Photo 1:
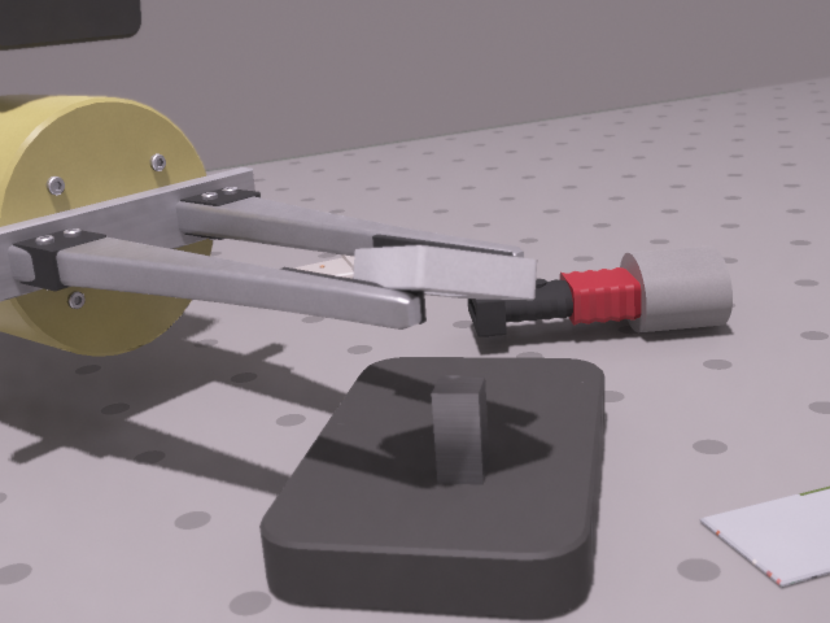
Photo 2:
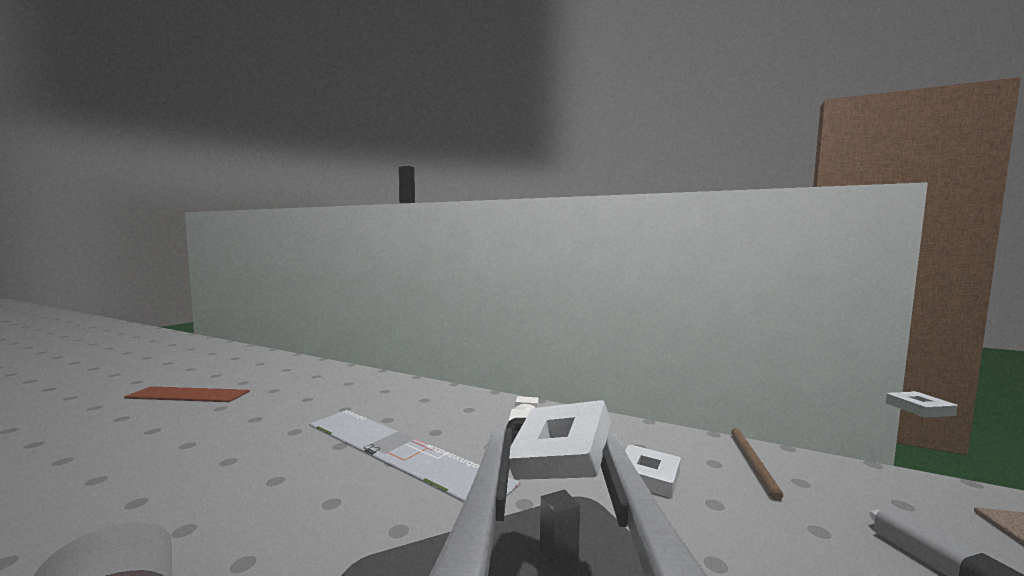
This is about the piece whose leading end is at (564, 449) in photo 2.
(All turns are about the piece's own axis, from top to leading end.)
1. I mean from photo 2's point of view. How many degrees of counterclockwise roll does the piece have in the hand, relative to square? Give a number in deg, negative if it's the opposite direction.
-19

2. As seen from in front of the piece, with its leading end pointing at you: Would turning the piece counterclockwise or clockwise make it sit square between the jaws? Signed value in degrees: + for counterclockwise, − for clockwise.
-19

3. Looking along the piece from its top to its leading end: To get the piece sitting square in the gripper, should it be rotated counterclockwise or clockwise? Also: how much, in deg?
counterclockwise, 19°

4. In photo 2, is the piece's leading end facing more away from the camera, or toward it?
away
